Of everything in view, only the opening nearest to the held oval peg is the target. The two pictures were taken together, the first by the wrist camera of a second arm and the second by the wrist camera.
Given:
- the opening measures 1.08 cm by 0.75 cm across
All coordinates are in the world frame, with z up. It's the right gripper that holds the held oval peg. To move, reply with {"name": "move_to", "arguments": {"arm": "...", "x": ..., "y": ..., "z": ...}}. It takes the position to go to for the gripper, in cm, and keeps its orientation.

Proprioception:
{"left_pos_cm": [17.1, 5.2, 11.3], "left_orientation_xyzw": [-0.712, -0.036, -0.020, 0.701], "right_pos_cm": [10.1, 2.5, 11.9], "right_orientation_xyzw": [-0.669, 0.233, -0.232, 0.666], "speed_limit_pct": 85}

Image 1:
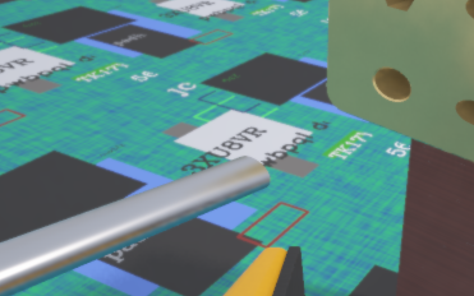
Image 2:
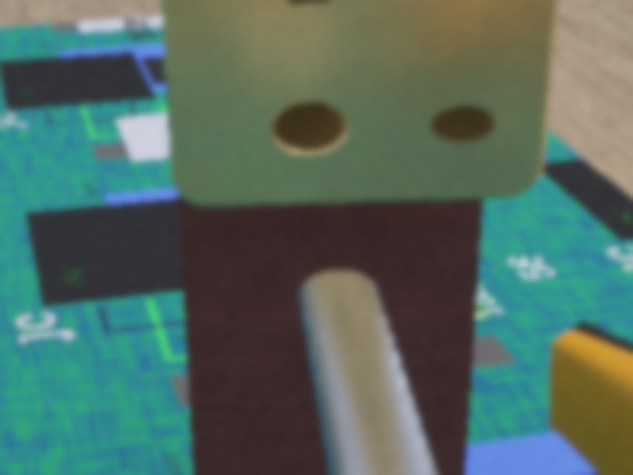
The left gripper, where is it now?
[17.1, 5.2, 11.3]
